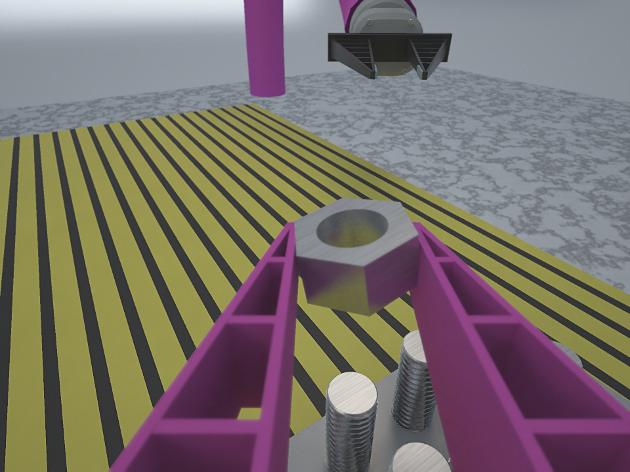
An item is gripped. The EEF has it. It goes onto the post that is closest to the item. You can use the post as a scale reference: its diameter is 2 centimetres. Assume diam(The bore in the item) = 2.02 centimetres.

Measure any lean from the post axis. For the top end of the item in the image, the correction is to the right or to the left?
right

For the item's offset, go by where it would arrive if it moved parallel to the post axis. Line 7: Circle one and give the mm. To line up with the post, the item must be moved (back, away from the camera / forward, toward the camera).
Forward, toward the camera, 0.8 mm

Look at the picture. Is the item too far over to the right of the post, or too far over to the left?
left

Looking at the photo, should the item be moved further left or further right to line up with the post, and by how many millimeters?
Further right, 0.8 mm
